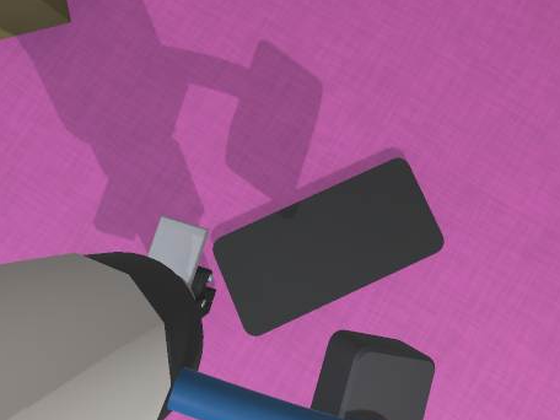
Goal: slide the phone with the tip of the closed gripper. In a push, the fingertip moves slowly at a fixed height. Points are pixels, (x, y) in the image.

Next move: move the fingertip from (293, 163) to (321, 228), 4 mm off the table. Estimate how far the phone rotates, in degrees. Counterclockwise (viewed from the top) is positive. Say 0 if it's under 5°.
0
